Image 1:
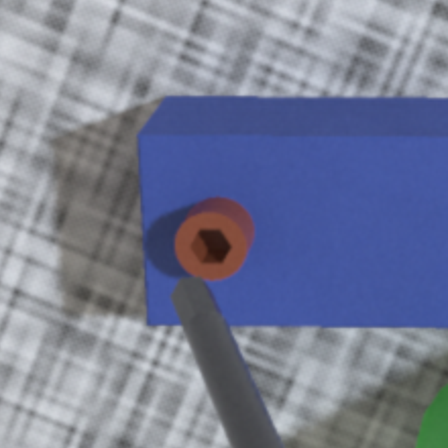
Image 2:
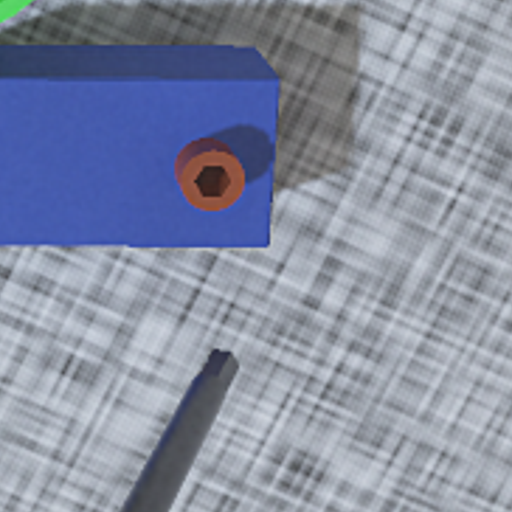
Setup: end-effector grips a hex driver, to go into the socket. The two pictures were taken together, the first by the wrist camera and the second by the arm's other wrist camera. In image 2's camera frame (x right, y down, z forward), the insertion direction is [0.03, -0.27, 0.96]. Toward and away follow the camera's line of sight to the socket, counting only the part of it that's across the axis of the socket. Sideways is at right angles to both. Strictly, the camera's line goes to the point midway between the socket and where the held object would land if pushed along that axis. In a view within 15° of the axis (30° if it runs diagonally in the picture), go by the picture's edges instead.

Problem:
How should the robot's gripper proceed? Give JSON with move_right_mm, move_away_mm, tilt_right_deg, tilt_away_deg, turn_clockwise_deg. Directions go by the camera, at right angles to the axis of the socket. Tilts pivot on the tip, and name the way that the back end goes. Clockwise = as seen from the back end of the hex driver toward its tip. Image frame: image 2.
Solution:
{"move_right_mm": 9.6, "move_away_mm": -6.1, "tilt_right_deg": 16, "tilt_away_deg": 13, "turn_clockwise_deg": 0}
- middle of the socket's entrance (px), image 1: [210, 246]
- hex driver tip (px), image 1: [190, 293]
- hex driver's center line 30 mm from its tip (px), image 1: [244, 417]
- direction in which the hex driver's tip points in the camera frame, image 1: [-0.32, -0.31, 0.89]
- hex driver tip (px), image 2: [221, 364]
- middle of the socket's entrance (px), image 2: [212, 181]
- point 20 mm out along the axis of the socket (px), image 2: [238, 228]
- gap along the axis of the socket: 42.6 mm
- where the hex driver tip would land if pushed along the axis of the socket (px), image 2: [169, 243]
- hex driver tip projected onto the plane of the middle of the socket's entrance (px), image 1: [252, 174]

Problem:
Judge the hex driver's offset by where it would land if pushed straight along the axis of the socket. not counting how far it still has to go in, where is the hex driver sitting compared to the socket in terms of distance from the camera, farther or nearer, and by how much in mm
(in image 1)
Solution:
nearer, 11.3 mm
